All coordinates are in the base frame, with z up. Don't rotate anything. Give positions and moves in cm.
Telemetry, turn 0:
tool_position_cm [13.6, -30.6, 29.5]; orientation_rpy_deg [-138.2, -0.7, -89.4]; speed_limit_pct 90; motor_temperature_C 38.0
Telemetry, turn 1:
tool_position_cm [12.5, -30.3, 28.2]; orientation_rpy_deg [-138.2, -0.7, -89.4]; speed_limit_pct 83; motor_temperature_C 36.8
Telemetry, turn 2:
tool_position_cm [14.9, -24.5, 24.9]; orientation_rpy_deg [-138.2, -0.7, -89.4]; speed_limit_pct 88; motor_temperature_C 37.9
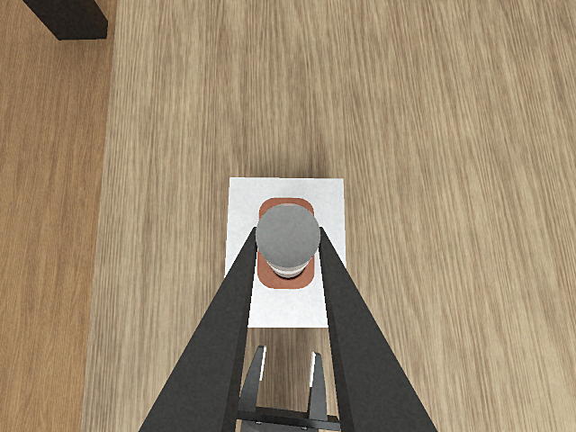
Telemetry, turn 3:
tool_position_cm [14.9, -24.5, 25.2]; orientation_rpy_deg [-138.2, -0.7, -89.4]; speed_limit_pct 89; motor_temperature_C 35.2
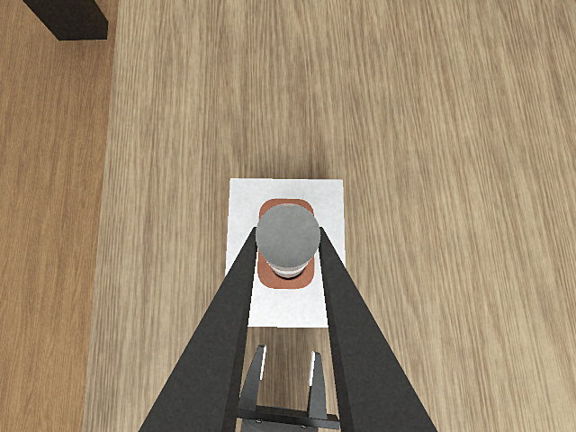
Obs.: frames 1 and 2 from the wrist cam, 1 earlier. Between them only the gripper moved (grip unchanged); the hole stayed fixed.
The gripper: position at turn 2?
[14.9, -24.5, 24.9]
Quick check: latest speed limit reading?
89%
